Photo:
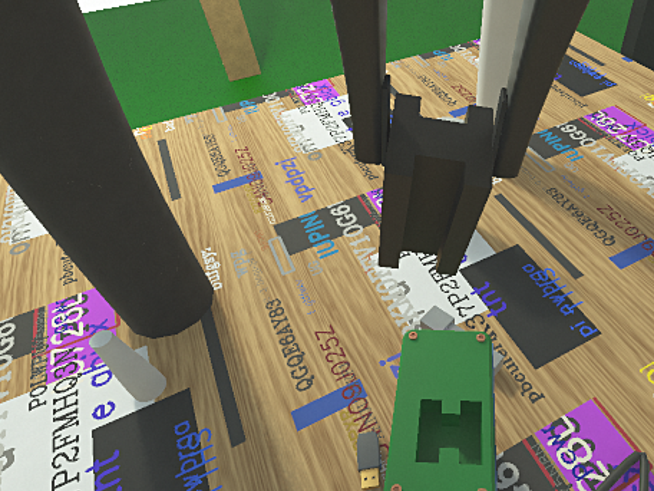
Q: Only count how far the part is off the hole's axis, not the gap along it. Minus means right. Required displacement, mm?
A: -7 mm

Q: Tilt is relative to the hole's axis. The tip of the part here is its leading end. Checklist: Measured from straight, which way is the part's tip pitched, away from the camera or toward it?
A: The tip is pitched 16.2° away from the camera.

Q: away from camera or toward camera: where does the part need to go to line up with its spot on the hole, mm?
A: toward camera, 25 mm

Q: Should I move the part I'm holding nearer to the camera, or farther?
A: I should move it nearer.

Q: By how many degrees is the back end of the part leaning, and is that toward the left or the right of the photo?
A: 8.9°, toward the right.

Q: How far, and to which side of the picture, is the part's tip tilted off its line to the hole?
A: 8.9° to the left

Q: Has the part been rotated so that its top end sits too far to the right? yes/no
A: yes
